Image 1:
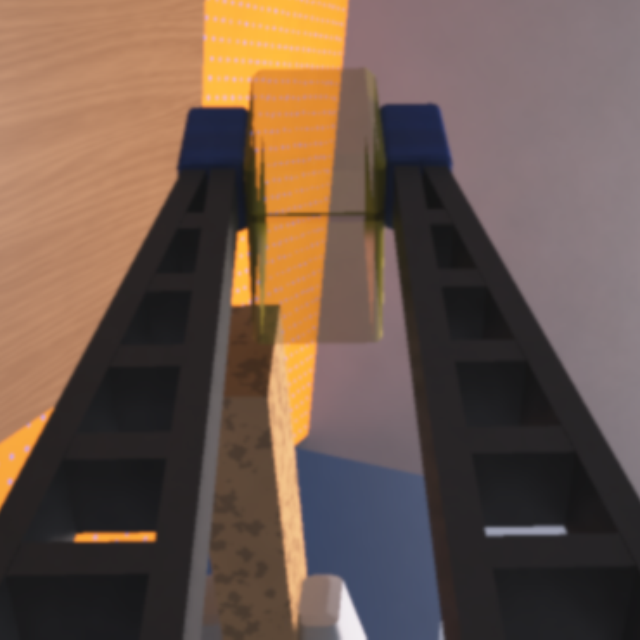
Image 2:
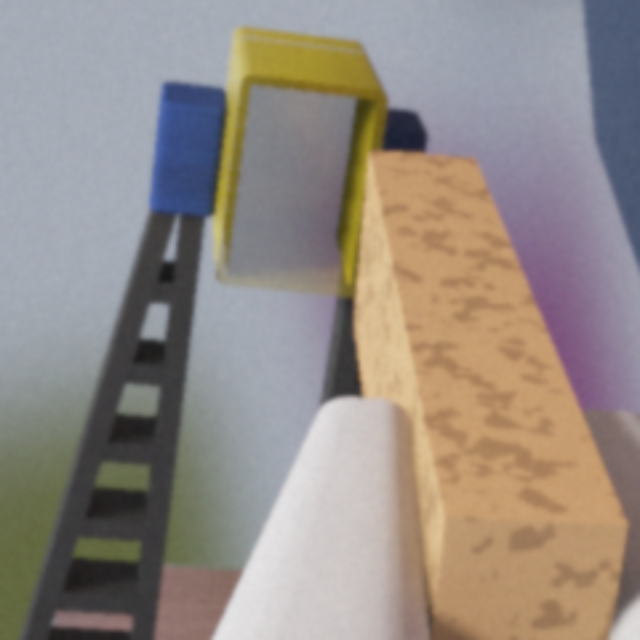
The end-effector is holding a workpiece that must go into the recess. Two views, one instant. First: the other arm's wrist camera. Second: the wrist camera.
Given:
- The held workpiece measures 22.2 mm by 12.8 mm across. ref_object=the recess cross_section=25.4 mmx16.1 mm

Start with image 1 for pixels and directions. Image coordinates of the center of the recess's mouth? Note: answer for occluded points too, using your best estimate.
(316, 283)

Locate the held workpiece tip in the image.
(234, 348)

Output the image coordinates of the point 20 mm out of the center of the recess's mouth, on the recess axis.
(318, 379)

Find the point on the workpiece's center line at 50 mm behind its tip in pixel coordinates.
(261, 559)

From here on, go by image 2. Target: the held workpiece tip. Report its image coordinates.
(413, 240)

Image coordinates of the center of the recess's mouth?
(301, 189)

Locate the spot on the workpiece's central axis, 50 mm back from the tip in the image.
(458, 419)

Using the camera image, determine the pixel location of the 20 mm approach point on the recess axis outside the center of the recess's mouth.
(313, 240)

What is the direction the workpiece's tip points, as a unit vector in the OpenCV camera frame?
[-0.09, -0.35, 0.93]

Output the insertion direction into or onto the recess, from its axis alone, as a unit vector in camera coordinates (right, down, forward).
[-0.14, -0.34, 0.93]

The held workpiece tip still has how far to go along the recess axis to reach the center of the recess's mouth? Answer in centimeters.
1.2 cm

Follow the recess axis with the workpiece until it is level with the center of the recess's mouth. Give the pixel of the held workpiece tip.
(401, 211)

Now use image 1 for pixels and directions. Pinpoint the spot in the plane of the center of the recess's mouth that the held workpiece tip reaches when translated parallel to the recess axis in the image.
(230, 290)

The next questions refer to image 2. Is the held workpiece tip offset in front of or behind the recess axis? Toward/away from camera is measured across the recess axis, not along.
Behind

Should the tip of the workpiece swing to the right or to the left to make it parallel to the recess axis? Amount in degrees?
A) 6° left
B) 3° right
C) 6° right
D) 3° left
D

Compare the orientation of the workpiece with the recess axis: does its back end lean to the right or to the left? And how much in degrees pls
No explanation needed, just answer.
Left, 3°

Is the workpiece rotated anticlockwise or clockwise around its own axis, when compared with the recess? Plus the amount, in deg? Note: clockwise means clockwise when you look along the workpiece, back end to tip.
Anticlockwise, 4°

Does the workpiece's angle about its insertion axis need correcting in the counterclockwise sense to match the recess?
No.

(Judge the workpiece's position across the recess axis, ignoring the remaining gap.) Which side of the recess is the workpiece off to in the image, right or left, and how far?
Right, 11 mm

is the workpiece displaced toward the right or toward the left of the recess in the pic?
toward the right
